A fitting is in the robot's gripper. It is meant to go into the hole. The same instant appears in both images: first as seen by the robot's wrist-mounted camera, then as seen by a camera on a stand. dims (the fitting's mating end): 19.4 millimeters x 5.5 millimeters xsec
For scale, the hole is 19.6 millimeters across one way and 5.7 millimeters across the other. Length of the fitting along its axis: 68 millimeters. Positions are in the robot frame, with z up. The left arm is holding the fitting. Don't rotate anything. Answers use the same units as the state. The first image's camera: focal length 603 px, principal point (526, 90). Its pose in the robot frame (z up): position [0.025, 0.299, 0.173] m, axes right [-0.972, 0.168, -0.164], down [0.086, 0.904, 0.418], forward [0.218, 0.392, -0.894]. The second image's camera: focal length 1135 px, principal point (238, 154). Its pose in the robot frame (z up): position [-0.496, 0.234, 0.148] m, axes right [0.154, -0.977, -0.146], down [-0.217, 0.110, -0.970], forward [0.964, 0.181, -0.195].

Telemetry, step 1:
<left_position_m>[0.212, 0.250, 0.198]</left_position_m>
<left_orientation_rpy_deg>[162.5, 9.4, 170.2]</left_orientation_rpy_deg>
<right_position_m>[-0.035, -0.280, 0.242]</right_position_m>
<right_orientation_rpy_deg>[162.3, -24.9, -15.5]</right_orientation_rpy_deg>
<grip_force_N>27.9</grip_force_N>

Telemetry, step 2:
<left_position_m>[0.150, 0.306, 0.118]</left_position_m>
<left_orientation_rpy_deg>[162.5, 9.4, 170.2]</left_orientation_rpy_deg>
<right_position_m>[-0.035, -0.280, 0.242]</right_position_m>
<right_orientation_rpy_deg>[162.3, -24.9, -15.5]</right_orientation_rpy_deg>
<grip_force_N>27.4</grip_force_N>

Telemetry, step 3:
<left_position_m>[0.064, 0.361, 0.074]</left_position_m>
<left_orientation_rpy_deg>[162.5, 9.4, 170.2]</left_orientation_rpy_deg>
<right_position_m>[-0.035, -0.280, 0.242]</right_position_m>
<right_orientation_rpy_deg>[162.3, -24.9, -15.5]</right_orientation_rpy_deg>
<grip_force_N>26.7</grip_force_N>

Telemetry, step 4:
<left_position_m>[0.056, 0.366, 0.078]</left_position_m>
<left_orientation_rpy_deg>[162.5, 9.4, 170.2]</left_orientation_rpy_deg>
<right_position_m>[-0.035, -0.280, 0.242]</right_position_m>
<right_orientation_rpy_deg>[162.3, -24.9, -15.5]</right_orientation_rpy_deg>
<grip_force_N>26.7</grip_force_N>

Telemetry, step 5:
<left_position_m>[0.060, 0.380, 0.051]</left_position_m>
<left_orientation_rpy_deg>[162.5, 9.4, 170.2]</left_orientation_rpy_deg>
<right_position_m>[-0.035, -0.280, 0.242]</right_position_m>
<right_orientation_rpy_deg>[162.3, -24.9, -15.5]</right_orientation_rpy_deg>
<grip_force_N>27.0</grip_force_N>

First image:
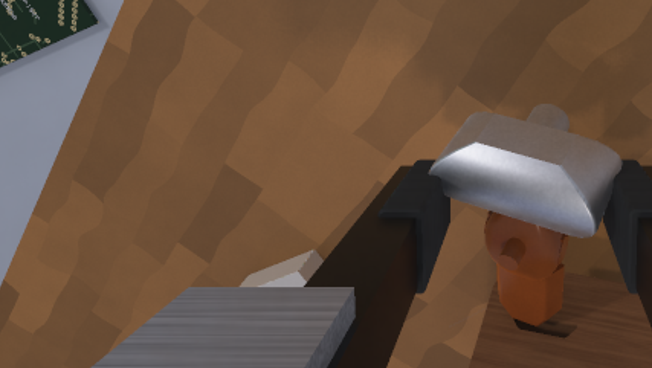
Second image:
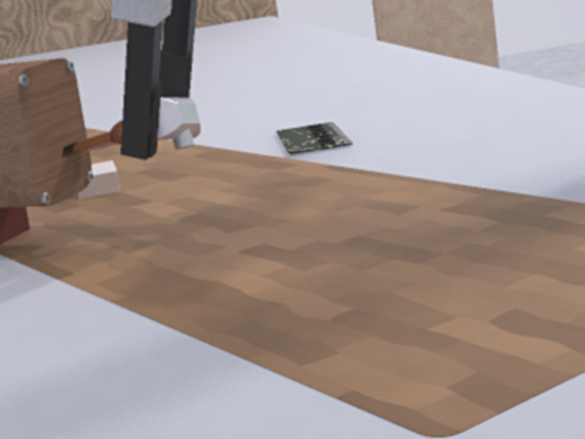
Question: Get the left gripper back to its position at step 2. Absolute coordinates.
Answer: [0.150, 0.306, 0.118]
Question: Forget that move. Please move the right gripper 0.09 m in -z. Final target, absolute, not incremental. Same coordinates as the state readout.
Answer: [-0.035, -0.280, 0.152]
